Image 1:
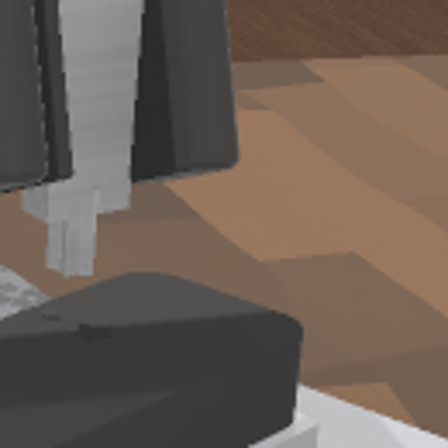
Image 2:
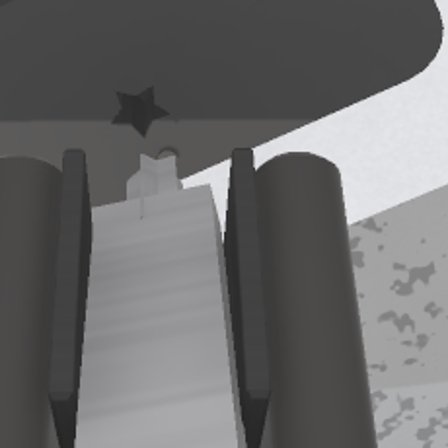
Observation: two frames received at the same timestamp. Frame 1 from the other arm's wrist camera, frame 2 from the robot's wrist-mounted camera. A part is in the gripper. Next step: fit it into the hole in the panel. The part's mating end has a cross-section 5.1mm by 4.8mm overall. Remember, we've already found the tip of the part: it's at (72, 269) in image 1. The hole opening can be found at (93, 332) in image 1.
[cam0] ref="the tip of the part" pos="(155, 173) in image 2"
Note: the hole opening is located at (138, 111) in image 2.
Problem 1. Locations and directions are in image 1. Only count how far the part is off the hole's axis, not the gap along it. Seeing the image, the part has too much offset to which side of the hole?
The left

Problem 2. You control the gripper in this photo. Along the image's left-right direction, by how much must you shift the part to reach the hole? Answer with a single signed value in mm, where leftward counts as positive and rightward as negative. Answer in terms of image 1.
-2.6 mm

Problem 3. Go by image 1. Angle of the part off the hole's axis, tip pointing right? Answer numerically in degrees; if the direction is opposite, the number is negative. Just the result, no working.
0

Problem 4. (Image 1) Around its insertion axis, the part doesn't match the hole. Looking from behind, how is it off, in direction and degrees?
Clockwise by 14°

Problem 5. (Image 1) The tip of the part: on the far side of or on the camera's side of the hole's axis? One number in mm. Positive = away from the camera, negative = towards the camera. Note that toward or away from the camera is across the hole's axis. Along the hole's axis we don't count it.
2.1

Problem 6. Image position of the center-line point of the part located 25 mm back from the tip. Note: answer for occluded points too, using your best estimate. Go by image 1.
(86, 36)

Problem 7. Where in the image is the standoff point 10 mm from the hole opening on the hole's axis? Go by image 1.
(100, 241)

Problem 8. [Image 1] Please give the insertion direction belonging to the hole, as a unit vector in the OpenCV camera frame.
[-0.09, 0.94, 0.32]

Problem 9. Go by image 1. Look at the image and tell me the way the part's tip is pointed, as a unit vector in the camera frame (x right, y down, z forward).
[-0.08, 0.94, 0.34]

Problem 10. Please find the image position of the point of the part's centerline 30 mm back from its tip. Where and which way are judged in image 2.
(162, 430)

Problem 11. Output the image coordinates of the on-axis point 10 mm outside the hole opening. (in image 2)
(137, 170)

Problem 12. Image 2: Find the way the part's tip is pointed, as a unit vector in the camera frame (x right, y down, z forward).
[-0.03, -0.44, 0.90]

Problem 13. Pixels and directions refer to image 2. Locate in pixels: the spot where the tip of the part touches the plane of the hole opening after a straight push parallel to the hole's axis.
(155, 138)

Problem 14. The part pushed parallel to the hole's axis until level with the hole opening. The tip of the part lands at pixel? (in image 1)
(68, 322)

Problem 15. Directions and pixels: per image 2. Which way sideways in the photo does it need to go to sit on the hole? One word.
left

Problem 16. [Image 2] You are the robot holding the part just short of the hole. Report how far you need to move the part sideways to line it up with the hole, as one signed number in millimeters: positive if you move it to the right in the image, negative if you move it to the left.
-1.6 mm

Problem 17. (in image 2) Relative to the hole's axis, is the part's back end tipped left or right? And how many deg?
right, 1 degree
